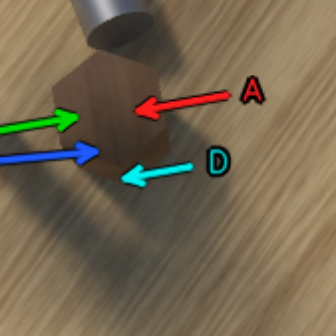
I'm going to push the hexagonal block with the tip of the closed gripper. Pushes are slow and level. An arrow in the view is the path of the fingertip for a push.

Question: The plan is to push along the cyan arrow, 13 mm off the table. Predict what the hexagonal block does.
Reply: It slides, and turns clockwise by about 20° (seen from above).
